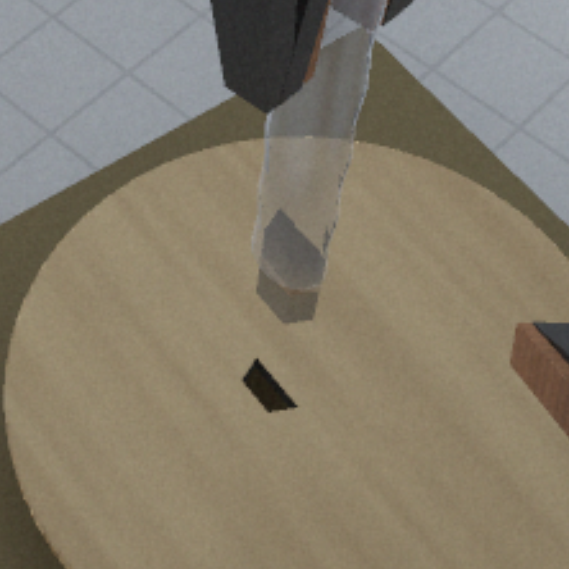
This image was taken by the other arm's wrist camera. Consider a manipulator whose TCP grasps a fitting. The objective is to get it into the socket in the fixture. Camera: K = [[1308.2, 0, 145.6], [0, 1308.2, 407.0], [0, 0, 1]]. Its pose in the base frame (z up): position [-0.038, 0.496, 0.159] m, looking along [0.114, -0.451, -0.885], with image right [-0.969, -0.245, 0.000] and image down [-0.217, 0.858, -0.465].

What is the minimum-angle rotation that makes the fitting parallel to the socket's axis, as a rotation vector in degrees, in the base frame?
[0, 0, 0]
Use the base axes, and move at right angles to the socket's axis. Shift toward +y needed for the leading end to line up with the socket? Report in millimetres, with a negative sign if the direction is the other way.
0.2
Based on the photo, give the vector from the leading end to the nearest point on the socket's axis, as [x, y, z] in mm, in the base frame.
[0.0, 0.2, 0.0]
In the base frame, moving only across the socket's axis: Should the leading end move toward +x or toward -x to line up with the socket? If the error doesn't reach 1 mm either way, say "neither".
neither
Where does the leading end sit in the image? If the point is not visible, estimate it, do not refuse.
(280, 302)
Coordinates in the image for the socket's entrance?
(266, 389)
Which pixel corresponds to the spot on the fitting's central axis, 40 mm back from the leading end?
(319, 75)
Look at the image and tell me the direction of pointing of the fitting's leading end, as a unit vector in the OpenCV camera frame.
[0.00, 0.47, 0.88]
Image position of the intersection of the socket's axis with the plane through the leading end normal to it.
(280, 304)
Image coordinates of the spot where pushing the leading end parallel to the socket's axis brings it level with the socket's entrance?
(266, 388)
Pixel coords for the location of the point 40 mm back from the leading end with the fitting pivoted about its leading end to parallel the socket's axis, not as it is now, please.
(319, 75)
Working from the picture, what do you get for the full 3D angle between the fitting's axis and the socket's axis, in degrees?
0°
